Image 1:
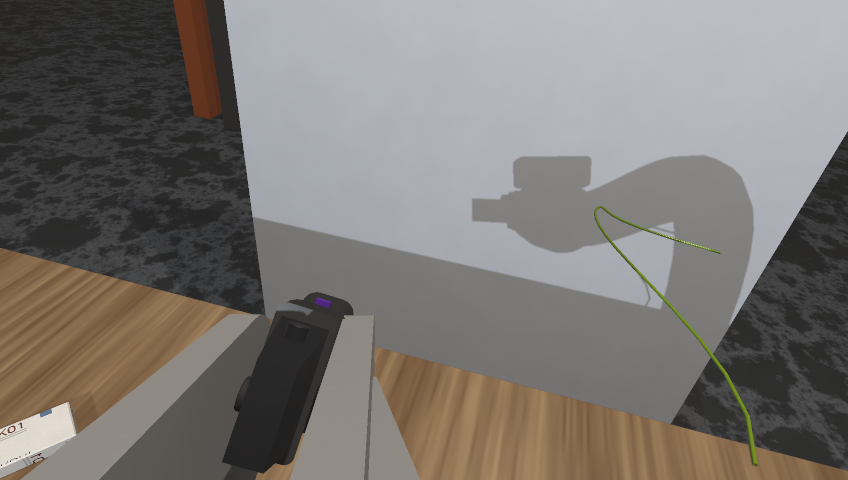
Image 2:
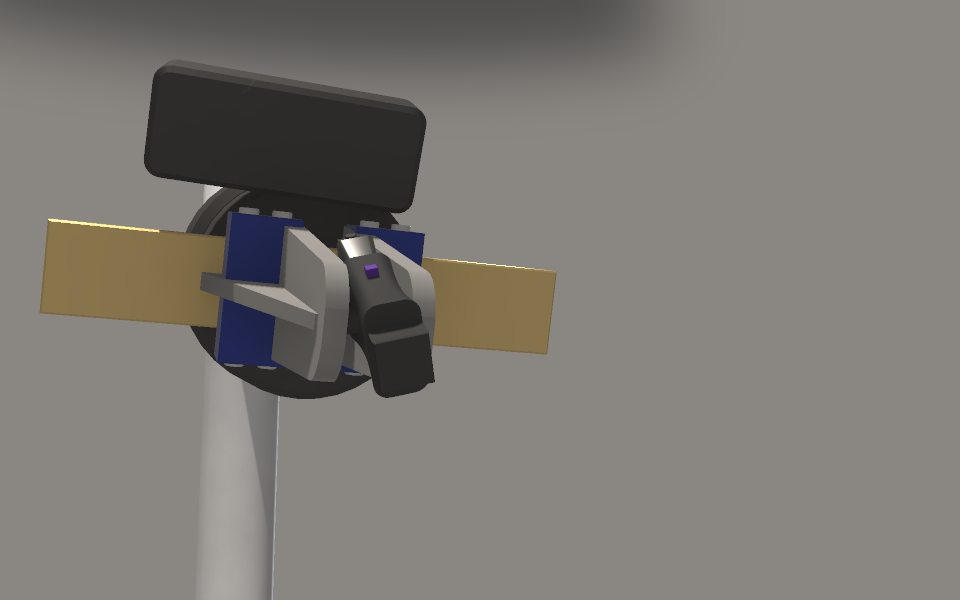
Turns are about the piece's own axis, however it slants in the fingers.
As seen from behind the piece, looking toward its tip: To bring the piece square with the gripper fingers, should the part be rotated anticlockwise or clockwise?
Anticlockwise
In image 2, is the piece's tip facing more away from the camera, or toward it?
Toward
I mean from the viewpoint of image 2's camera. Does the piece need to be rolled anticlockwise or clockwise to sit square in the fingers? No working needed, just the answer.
Clockwise
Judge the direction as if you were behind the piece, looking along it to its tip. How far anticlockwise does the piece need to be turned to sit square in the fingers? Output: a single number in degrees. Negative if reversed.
17
